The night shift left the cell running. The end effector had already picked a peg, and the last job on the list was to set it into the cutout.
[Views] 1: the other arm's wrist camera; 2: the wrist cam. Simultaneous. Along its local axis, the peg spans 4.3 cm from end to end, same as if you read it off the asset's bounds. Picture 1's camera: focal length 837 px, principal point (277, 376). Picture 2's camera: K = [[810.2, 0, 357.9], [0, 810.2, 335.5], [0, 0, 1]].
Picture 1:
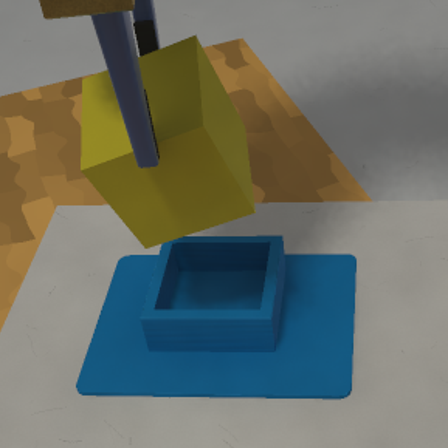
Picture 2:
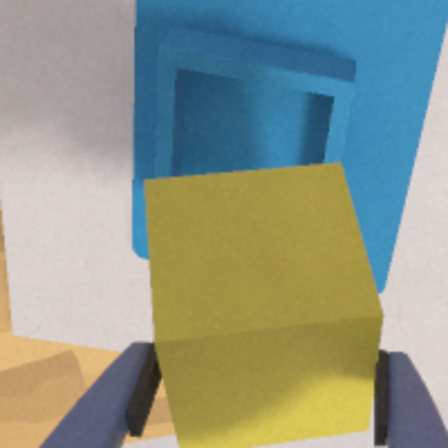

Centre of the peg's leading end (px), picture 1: (196, 186)
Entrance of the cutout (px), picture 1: (214, 274)
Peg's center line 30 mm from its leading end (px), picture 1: (157, 129)
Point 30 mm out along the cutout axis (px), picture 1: (203, 213)
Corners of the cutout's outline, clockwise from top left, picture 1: (172, 242), (270, 242), (260, 309), (153, 309)
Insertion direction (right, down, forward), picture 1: [0.08, 0.68, 0.73]
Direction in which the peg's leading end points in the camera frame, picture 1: [0.34, 0.44, 0.83]
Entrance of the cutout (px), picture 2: (248, 155)
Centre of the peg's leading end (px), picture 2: (249, 239)
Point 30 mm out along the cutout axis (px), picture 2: (232, 205)
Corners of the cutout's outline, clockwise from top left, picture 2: (175, 67), (334, 96), (312, 233), (169, 209)
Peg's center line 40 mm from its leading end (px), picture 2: (272, 380)
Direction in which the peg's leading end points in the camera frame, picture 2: [-0.20, -0.78, 0.59]
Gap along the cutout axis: 0.0465 m
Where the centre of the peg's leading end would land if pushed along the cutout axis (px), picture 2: (271, 157)
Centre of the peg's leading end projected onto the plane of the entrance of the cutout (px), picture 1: (213, 285)
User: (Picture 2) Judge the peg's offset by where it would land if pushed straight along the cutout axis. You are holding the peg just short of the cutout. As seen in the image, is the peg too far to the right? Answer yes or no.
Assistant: Yes
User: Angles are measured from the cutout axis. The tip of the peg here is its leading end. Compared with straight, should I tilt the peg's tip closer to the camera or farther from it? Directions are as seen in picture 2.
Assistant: Farther from the camera.
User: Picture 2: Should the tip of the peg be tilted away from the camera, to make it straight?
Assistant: Yes
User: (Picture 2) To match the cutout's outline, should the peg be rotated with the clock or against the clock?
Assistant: with
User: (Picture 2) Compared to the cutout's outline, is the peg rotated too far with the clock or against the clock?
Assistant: against
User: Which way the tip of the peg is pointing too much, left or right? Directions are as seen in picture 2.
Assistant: It points too much to the left.
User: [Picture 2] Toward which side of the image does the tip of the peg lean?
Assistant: Left
